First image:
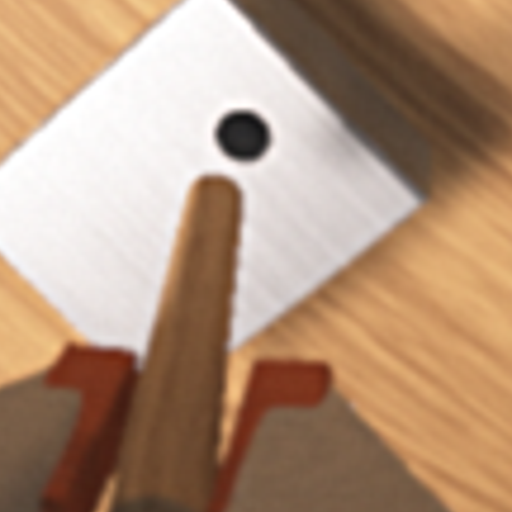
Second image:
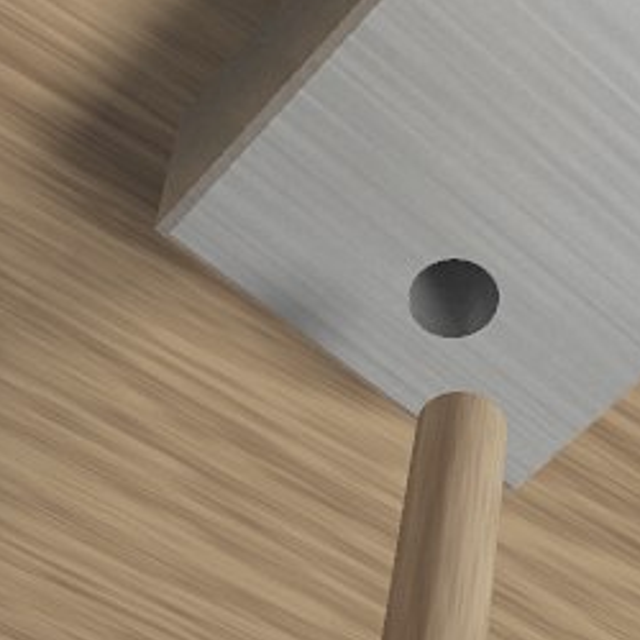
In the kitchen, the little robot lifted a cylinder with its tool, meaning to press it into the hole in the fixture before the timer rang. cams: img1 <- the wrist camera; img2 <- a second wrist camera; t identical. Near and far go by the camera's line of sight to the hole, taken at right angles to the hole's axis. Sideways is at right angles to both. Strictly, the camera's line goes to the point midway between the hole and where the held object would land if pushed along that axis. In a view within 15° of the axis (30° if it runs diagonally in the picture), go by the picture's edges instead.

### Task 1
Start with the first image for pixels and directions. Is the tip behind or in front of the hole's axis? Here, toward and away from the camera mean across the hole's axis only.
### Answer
behind
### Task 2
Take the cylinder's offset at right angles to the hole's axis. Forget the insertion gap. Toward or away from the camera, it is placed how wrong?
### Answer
Too far away from the camera
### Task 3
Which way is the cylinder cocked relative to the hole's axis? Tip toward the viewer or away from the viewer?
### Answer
away
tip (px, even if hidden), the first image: (215, 197)
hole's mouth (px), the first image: (243, 136)
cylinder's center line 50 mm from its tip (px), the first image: (184, 372)
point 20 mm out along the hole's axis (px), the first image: (219, 183)
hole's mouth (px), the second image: (453, 299)
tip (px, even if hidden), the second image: (462, 421)
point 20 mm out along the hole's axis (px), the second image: (461, 411)
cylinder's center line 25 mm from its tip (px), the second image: (437, 620)
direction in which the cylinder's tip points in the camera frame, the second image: [0.12, -0.62, 0.78]
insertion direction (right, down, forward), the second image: [0.00, -0.58, 0.82]
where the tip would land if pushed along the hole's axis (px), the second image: (453, 291)
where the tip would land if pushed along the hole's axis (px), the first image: (243, 141)
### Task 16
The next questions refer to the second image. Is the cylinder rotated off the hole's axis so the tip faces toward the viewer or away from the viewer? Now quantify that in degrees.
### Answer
toward, 3 deg
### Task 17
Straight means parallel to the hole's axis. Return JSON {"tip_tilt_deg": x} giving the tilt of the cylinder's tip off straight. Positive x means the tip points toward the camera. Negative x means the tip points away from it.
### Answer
{"tip_tilt_deg": 3}
